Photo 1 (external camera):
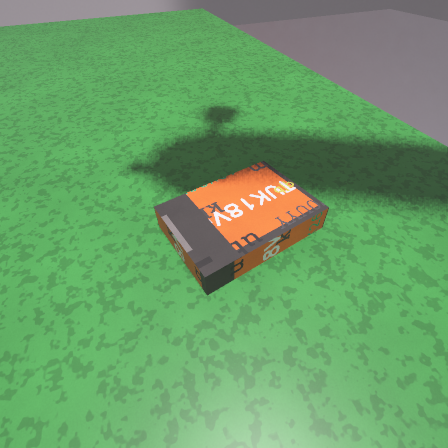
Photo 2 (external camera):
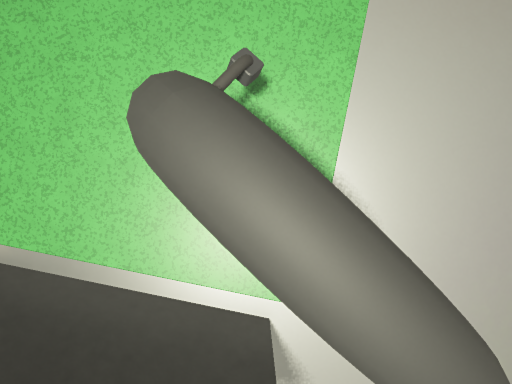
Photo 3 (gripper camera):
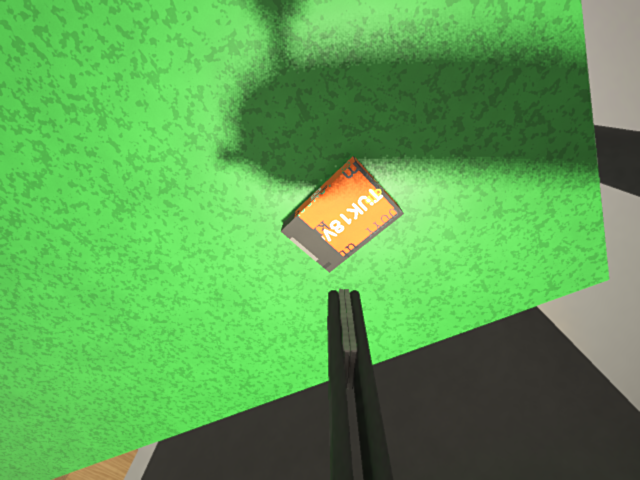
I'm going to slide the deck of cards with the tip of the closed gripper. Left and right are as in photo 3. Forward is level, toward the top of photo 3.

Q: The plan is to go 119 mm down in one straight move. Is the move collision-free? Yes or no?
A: Yes
